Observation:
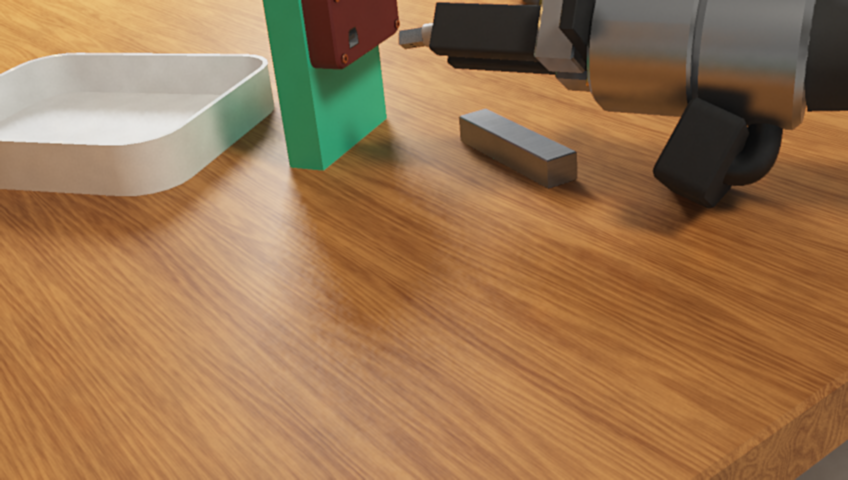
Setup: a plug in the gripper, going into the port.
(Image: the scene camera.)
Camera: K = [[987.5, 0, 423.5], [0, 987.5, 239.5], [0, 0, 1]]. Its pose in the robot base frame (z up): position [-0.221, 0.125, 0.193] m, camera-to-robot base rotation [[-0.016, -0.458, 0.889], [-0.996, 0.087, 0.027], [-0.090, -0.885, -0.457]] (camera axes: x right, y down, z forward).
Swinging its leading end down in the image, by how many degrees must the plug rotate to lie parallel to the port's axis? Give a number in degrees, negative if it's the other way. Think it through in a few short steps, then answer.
Leading end at (401, 39)
10 mm back along its center line: (421, 36)
If it were straight, that would be at (420, 40)
The difference has a component of 3.7 px up in the image
At about 2.16 px/mm, that's 3.7 / 2.16 = 1.7 mm
Its tail end leans asin(1.7 / 10) = 10° that way, so its leading end points down in the image
Final answer: -10

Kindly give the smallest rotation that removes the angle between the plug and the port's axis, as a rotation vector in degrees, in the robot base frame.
[7, -3, -9]

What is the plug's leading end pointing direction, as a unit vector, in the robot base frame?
[0.26, 0.96, -0.13]

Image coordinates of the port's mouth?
(353, 37)

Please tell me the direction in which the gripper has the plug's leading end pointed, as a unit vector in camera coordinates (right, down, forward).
[-0.95, 0.08, 0.31]

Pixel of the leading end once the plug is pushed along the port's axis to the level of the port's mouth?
(352, 38)
